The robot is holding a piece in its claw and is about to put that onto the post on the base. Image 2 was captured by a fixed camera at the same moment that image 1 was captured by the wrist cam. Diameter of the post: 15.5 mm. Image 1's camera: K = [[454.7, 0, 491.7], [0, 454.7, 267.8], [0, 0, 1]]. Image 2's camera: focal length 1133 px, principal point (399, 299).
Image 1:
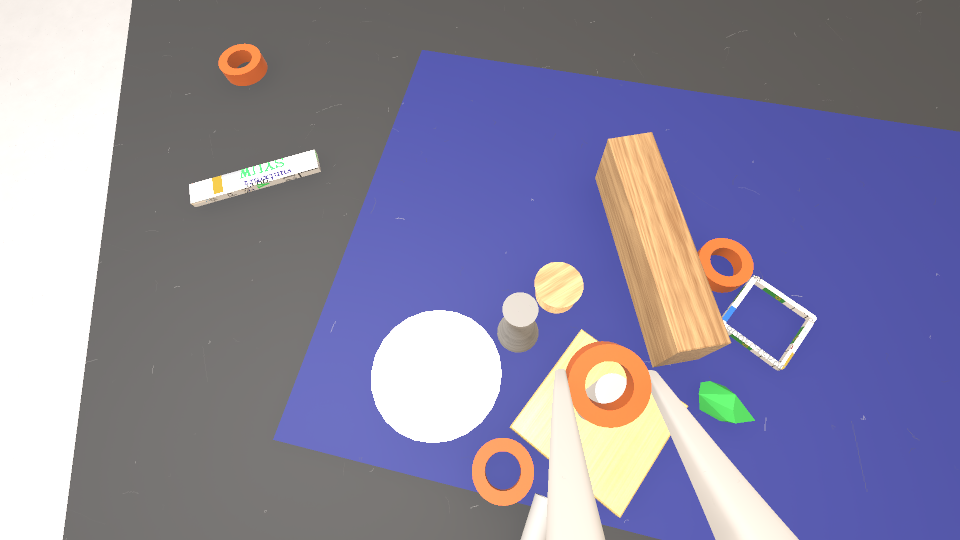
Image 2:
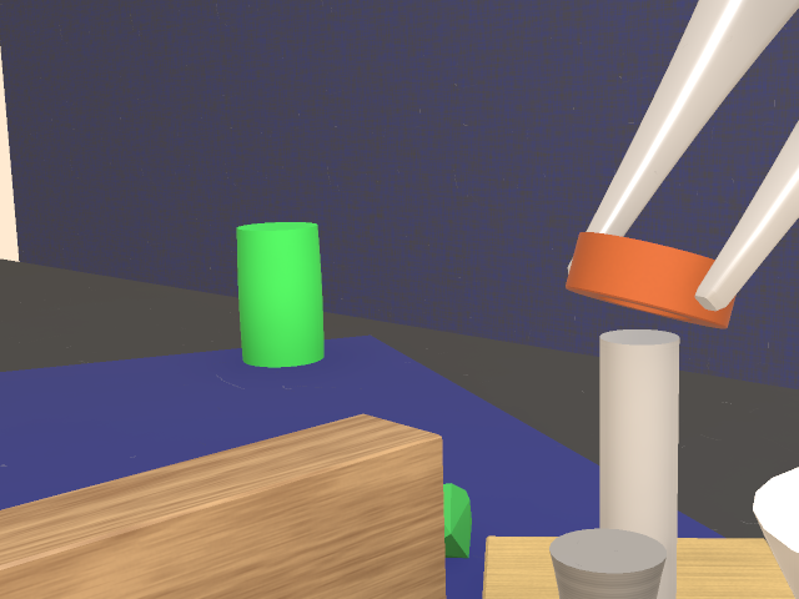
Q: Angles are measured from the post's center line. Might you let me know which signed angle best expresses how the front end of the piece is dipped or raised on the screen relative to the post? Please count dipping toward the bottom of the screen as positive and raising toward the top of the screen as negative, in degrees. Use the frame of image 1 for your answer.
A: -19°

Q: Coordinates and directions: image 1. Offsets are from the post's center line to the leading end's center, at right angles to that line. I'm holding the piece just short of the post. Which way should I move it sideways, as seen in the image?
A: Right.

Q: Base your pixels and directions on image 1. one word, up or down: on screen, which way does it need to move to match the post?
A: down

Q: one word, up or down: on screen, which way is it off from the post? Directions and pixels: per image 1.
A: up

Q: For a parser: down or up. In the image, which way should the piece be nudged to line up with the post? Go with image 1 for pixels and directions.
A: down
